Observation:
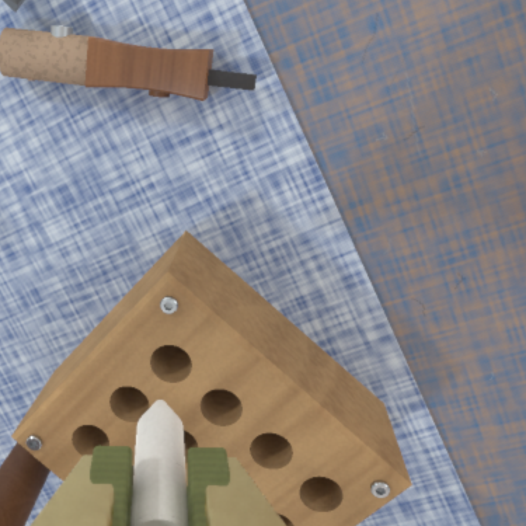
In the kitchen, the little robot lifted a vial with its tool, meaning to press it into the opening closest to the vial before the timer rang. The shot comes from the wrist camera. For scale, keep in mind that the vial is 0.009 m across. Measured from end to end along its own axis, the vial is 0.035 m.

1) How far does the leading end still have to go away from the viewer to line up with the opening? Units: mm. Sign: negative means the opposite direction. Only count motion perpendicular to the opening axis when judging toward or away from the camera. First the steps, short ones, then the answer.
Leading end at (160, 404), opening at (170, 364)
Gap along the axis ≈ 23.8 mm
Pushed straight in, it lands at (177, 347)
Its miss has a component of 17.4 px toward the viewer
Scale that way ≈ 3.58 px/mm
Offset = 17.4 / 3.58 = 4.9 mm
Answer: 4.9
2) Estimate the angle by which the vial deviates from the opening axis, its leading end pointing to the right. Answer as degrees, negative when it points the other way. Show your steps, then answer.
Leading end at (160, 404)
30 mm back along its center line: (159, 518)
If it were straight, that would be at (126, 516)
The difference has a component of 31.9 px to the right
At about 6.49 px/mm, that's 31.9 / 6.49 = 4.9 mm
Its back end leans asin(4.9 / 30) = 9° that way, so its leading end points to the left
Answer: -9
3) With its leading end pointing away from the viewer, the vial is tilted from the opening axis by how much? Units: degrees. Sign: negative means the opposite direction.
2
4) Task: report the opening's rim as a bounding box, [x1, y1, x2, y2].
[150, 344, 191, 382]
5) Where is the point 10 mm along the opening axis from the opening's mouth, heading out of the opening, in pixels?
(164, 386)
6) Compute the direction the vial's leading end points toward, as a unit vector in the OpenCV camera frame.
[0.02, -0.25, 0.97]
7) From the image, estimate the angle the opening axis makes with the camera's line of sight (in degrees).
31°
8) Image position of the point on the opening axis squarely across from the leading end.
(153, 422)
